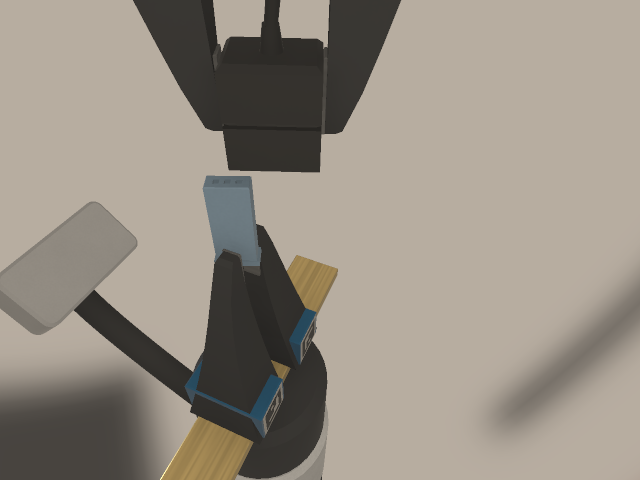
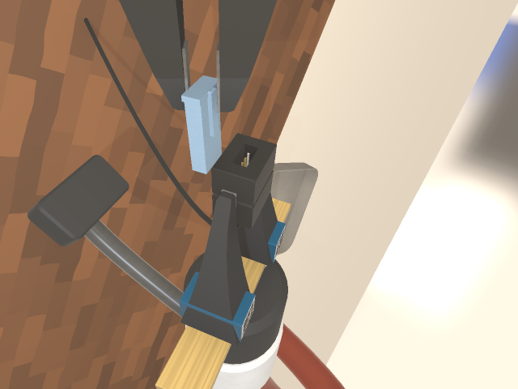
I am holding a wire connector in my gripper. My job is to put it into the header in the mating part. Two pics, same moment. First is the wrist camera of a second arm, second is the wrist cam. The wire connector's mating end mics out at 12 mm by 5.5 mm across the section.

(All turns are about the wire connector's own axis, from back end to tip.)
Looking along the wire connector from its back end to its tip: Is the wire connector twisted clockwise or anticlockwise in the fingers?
Clockwise
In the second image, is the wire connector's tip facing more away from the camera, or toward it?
Away
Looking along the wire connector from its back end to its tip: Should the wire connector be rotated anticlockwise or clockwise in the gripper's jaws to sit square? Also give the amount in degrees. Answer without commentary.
Anticlockwise, 23°
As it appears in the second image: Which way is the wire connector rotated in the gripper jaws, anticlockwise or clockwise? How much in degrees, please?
Clockwise, 23°
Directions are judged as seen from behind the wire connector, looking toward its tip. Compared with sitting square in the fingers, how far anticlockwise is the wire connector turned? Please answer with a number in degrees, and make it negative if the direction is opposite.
-23
